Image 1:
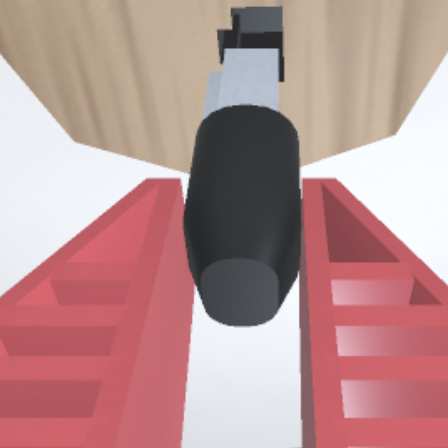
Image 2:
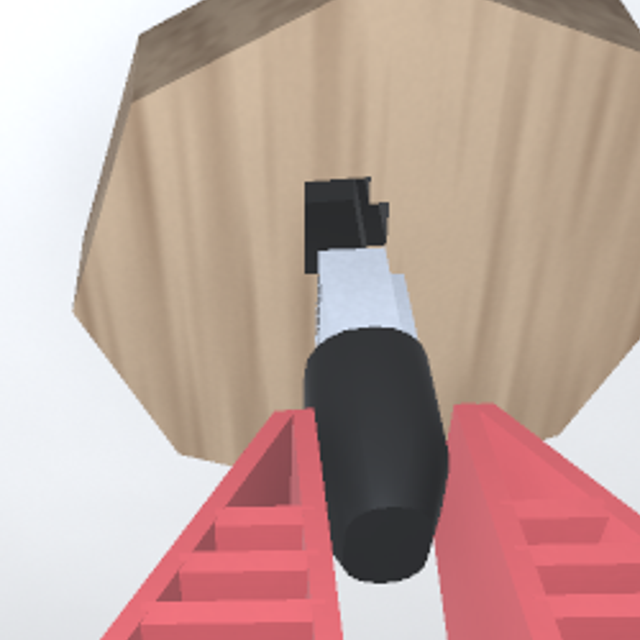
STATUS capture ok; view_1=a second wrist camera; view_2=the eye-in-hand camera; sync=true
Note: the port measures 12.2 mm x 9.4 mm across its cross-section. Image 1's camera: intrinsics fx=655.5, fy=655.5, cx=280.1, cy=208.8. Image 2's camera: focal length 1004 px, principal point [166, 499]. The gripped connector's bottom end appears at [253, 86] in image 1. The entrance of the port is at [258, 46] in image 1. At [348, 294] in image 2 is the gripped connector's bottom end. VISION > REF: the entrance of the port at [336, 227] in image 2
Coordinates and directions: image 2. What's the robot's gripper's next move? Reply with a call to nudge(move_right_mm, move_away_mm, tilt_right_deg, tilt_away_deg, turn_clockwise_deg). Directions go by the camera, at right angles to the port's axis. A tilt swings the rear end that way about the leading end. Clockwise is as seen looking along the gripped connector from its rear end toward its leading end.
nudge(-0.3, -0.7, 0, 0, -2)
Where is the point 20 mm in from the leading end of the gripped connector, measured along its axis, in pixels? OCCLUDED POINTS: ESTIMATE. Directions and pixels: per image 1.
[246, 190]
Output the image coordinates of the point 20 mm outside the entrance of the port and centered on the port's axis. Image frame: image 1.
[254, 131]
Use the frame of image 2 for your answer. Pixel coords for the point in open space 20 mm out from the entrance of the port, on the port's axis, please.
[352, 341]
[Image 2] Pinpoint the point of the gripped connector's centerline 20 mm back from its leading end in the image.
[368, 426]
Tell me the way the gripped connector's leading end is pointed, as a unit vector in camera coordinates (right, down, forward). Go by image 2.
[0.03, -0.75, 0.66]
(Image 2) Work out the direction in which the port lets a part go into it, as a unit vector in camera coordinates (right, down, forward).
[0.03, -0.75, 0.66]
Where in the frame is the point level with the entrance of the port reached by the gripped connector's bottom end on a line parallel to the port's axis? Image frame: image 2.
[339, 232]
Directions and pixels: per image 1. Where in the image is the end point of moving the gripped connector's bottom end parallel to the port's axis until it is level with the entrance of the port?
[255, 42]
